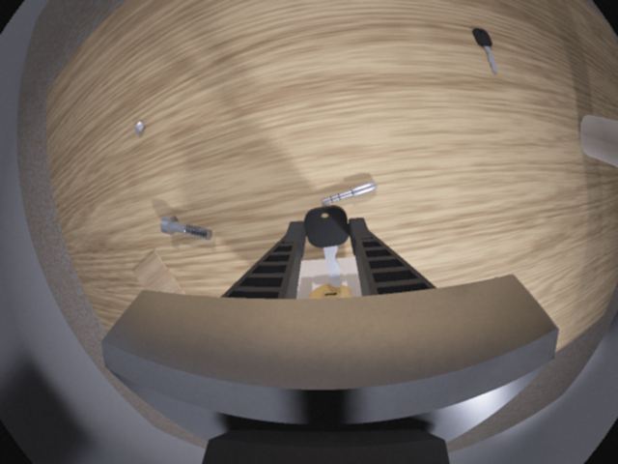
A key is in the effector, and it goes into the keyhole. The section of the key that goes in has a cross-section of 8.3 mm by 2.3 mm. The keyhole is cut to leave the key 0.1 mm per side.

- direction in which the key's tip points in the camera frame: [0.20, 0.87, 0.44]
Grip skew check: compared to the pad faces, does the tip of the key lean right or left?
right
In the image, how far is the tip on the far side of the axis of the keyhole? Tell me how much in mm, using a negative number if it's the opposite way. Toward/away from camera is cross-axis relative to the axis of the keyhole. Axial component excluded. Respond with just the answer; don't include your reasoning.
-4
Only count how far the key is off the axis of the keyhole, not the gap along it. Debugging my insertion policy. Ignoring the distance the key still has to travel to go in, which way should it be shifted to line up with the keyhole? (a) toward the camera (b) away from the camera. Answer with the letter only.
b
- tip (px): (337, 285)
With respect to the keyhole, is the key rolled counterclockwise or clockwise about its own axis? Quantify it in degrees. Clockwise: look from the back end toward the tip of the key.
Can't tell exactly from this view: probably between 17° clockwise and 19° counterclockwise. I'd look again from closer, or from another side.
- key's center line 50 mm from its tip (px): (325, 218)
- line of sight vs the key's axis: 48°
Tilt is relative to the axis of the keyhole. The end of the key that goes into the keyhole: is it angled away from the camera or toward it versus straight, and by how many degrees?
Away from the camera, 10°
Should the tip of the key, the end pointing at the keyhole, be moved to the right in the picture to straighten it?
No
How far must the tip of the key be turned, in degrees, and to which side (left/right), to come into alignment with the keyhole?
4 degrees, left
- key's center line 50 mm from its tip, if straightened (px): (330, 212)
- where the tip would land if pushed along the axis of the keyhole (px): (338, 297)
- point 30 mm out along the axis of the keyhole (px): (327, 255)
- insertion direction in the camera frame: [0.12, 0.95, 0.28]
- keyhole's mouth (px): (331, 294)
